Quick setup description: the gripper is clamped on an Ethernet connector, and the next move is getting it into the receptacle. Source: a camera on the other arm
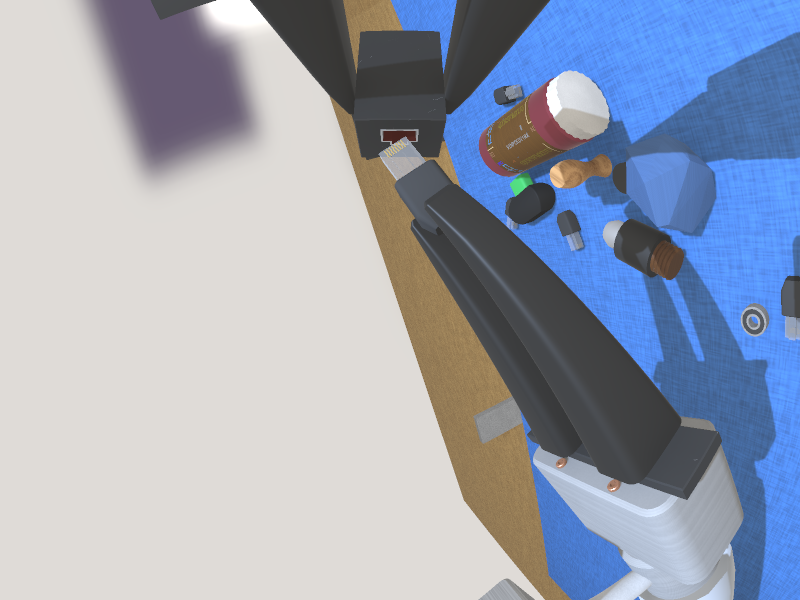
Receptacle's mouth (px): [399, 135]
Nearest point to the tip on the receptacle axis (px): [399, 149]
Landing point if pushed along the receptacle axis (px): [393, 135]
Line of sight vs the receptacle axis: 58°
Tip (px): [393, 149]
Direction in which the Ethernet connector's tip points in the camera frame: [-0.52, -0.83, 0.22]
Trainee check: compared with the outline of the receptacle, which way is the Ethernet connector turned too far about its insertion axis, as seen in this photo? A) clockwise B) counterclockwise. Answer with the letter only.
B
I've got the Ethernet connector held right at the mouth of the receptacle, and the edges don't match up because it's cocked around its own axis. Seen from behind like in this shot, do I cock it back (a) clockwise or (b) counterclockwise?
a
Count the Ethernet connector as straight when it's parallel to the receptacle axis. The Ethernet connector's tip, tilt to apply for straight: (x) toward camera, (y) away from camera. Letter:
x
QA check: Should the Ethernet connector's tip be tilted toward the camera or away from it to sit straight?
The tip should be tilted 8° toward the camera.
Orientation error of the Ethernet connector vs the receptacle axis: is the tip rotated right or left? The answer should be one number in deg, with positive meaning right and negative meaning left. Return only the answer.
-31
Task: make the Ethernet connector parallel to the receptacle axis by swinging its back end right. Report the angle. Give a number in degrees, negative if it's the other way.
-31
